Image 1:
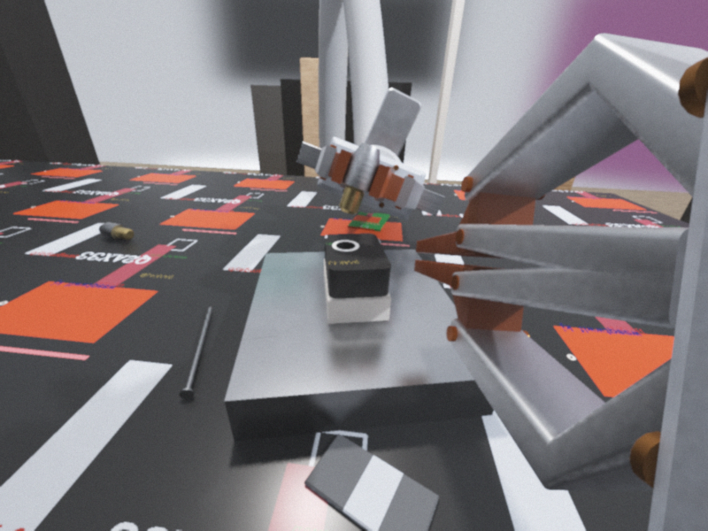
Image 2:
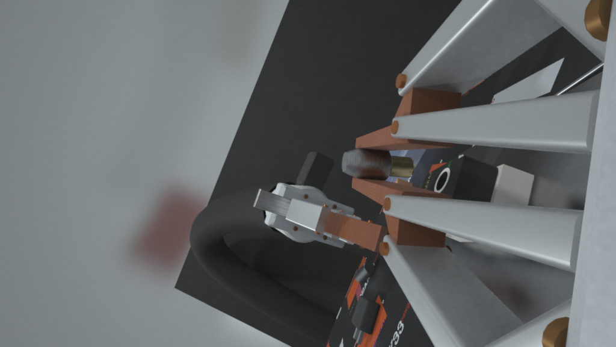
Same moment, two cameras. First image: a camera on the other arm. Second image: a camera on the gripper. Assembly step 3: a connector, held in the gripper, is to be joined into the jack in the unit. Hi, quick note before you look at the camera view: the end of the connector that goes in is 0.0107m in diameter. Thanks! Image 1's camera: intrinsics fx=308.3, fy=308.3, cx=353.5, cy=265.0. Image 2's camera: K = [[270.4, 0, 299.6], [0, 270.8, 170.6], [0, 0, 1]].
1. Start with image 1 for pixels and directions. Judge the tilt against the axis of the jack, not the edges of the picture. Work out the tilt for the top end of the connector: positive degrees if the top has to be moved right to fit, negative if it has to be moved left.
-19°
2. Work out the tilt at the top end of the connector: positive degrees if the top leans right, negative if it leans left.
+19°
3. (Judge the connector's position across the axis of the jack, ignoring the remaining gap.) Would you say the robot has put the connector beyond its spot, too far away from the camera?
Yes
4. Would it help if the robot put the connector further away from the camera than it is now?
No
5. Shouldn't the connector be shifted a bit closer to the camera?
Yes
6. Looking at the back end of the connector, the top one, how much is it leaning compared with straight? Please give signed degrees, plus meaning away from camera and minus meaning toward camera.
+11°
